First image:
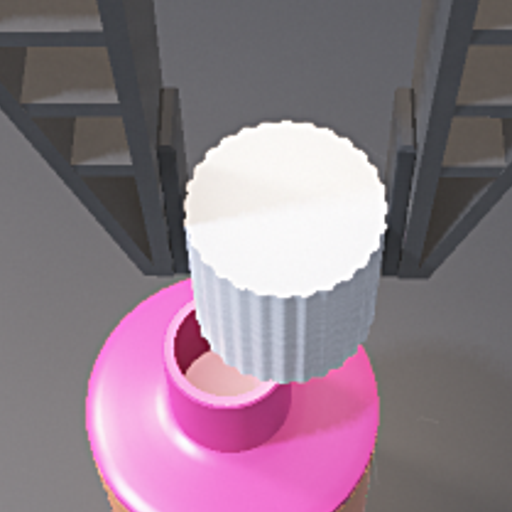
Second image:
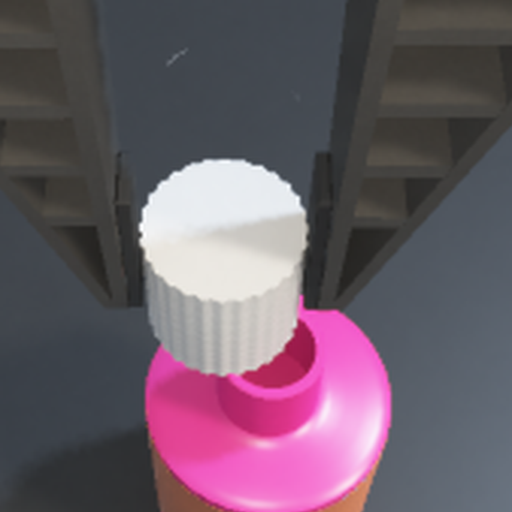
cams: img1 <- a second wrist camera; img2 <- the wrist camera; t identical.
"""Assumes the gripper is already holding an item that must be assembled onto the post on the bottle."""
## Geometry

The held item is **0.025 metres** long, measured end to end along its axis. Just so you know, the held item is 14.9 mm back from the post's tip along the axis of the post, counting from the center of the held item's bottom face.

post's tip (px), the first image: (226, 346)
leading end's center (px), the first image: (284, 300)
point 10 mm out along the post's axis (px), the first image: (224, 316)
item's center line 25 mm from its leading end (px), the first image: (284, 206)
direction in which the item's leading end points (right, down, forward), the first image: [0.07, 0.51, 0.86]
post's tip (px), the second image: (271, 347)
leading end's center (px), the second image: (223, 307)
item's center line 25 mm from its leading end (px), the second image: (223, 227)
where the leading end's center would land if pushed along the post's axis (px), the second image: (222, 347)
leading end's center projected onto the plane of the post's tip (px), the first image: (284, 347)
